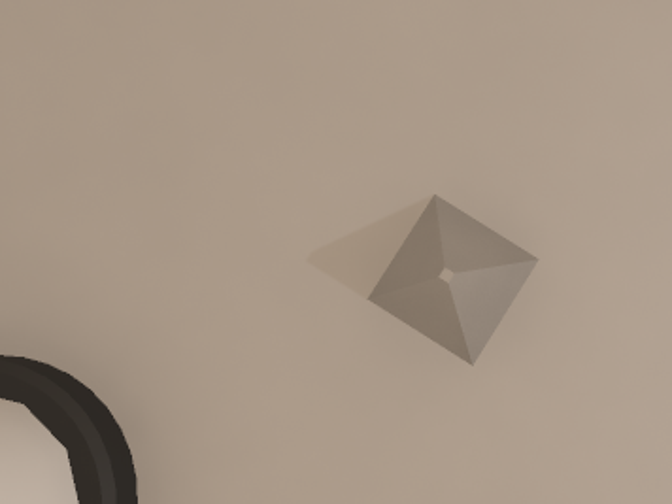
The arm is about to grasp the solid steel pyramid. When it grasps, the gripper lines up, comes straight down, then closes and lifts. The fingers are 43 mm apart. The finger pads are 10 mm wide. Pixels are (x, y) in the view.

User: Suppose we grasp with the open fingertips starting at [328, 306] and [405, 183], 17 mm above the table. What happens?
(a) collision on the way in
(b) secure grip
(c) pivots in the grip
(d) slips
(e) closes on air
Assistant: e
